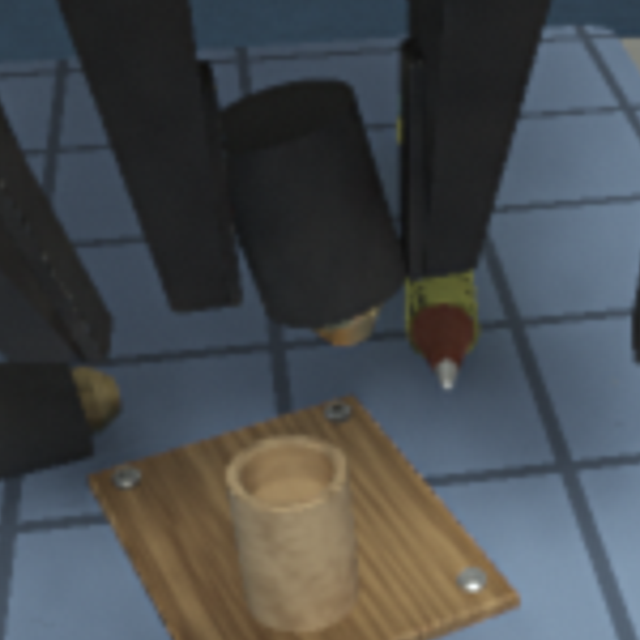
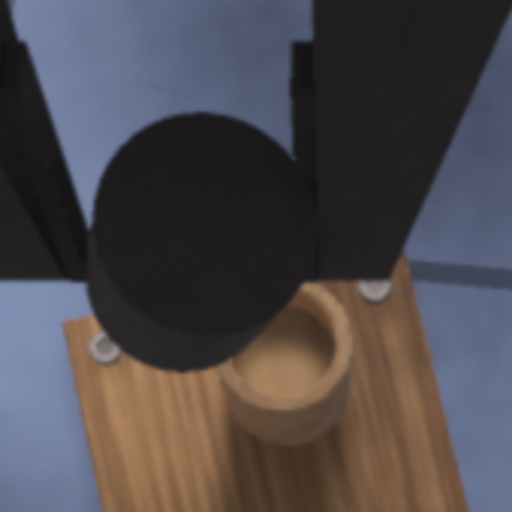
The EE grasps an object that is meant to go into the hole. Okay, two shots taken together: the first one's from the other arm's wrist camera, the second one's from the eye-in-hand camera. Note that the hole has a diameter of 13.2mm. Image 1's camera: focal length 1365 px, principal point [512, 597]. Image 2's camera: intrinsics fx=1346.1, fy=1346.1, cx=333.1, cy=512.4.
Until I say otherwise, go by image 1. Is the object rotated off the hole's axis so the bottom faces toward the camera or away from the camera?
toward

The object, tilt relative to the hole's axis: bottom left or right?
right

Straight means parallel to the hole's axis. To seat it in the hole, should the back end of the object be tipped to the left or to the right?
right

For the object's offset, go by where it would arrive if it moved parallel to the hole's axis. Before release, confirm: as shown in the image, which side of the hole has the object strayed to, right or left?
Right

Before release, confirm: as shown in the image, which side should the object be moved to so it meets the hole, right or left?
Left

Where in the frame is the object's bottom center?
[351, 332]

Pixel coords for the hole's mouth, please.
[287, 470]

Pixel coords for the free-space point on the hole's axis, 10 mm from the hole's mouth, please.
[279, 412]

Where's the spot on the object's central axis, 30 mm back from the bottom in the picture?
[277, 116]

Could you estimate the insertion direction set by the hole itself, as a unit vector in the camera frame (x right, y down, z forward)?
[-0.01, 0.73, 0.69]

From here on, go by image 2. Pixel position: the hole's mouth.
[281, 343]

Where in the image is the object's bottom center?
[174, 292]

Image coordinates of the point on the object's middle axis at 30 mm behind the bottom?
[206, 224]

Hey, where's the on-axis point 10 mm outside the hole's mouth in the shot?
[278, 322]

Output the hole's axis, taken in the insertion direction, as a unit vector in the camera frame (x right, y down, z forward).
[0.00, 0.12, 0.99]

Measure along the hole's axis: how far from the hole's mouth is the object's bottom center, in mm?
21.1 mm

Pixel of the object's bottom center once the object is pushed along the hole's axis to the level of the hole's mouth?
[194, 339]

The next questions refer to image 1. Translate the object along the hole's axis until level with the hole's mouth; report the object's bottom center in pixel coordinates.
[361, 459]

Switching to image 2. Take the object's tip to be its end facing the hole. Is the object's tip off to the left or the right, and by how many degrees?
The left, 12°

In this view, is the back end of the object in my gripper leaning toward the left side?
No
